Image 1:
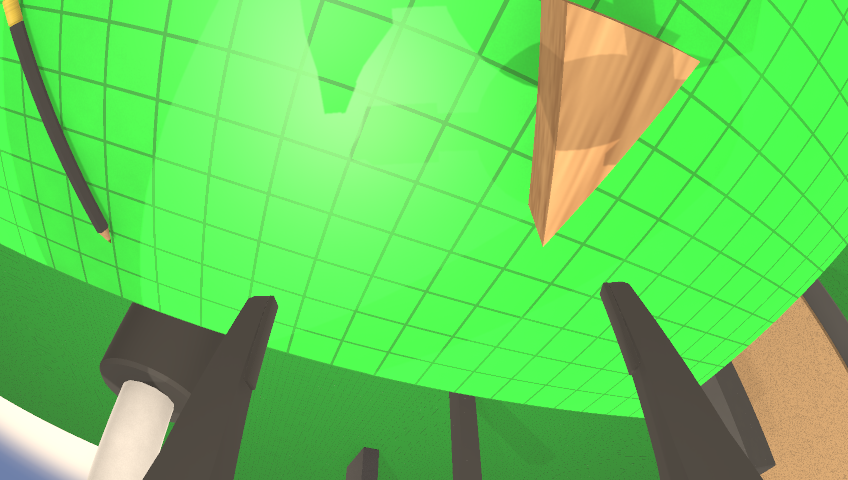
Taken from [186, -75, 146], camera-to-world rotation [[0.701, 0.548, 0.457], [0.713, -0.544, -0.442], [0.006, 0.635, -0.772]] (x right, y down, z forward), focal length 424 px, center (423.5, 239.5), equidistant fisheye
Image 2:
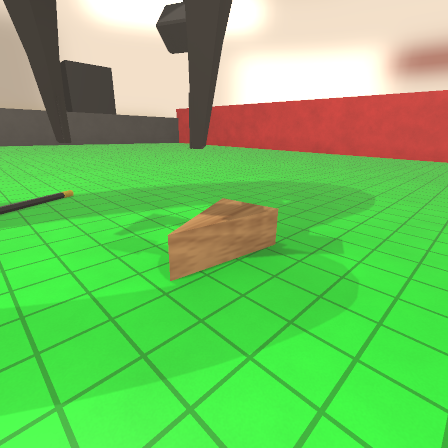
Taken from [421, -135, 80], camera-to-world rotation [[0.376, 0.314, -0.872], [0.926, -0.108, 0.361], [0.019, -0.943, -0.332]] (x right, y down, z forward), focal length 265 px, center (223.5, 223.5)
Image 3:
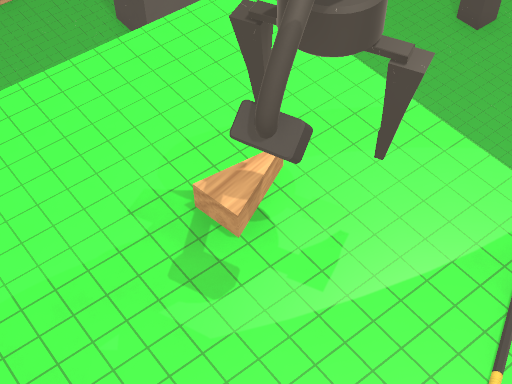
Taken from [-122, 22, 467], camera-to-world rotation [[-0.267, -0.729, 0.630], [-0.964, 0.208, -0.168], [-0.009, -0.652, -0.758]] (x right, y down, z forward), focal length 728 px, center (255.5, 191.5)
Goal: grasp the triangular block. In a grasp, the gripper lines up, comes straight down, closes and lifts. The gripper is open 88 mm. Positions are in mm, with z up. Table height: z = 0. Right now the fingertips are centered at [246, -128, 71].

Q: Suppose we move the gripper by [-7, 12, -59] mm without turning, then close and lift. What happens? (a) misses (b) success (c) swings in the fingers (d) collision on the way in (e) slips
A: d

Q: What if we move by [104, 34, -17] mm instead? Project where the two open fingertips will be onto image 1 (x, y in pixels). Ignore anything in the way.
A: [570, 354] and [741, 329]

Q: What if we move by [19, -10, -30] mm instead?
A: [326, 277] and [575, 266]

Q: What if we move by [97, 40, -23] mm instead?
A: [570, 326] and [743, 305]

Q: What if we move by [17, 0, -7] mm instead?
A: [329, 310] and [617, 297]

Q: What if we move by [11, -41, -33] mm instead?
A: [267, 301] and [494, 295]

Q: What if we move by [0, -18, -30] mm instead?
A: [271, 260] and [529, 250]

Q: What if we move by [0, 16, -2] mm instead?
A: [311, 263] and [648, 248]

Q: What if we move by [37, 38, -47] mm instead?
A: [460, 199] and [682, 195]
